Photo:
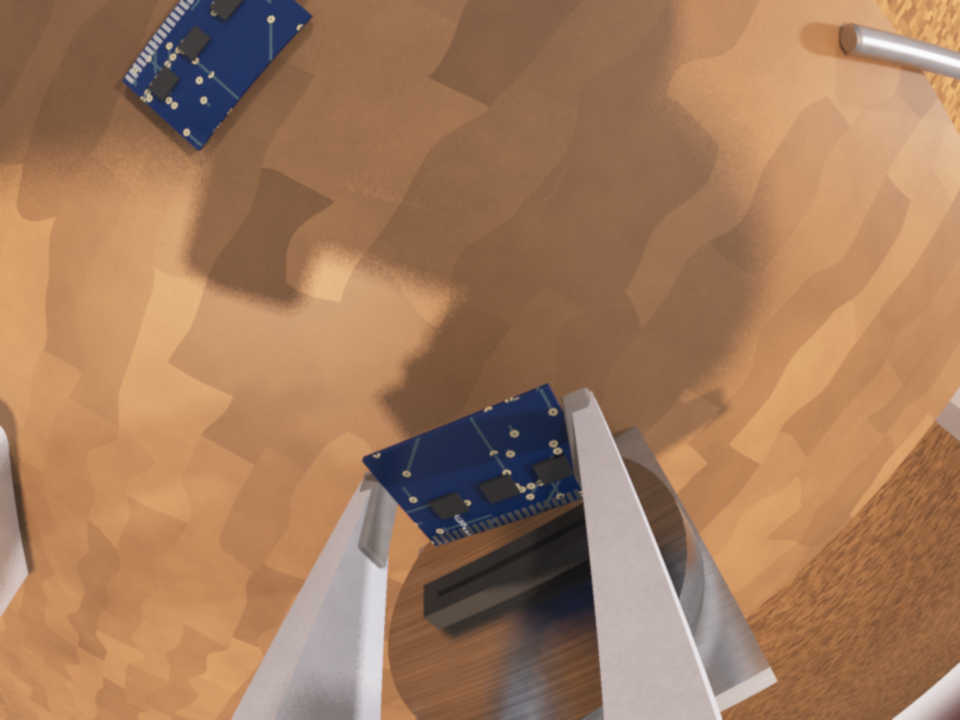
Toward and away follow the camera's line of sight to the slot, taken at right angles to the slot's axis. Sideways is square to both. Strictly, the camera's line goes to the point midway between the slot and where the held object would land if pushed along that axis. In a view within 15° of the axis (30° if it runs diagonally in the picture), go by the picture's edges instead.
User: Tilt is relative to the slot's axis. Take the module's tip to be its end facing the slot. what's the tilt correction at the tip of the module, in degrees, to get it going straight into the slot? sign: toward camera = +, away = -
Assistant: +5°

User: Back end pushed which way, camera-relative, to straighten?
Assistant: Away from the camera.

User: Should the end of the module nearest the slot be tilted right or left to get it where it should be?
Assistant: right

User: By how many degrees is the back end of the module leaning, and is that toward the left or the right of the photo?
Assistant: 5°, toward the right.

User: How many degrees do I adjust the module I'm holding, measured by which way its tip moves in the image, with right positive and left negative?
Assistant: 5°

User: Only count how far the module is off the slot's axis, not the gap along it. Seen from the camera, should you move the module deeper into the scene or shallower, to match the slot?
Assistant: Shallower

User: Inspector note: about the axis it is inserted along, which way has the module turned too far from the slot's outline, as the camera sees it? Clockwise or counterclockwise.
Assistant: clockwise

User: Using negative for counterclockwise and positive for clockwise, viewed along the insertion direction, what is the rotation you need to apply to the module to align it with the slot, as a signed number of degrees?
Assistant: -7°

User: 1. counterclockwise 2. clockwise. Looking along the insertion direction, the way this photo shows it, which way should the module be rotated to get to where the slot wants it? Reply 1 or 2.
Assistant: 1

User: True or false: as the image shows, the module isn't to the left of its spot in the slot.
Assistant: True

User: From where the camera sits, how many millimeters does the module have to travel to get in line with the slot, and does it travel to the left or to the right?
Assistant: 7 mm, to the left
